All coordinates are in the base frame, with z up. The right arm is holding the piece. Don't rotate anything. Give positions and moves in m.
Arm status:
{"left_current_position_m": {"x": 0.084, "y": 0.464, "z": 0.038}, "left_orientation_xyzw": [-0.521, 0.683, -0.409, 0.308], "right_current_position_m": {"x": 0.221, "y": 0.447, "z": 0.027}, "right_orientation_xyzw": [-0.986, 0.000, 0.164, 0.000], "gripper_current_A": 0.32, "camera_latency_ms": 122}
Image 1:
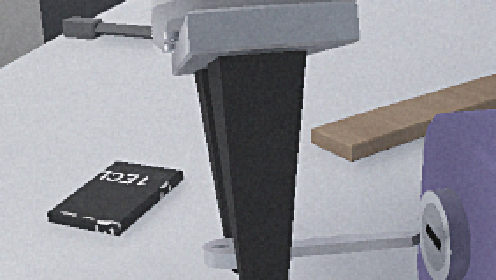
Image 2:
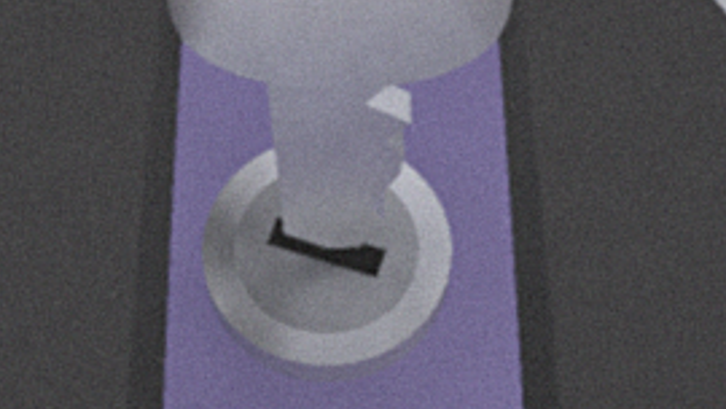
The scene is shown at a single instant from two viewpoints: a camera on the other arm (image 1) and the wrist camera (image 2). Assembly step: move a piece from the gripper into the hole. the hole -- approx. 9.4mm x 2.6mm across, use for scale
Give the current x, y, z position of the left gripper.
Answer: {"x": 0.084, "y": 0.464, "z": 0.038}
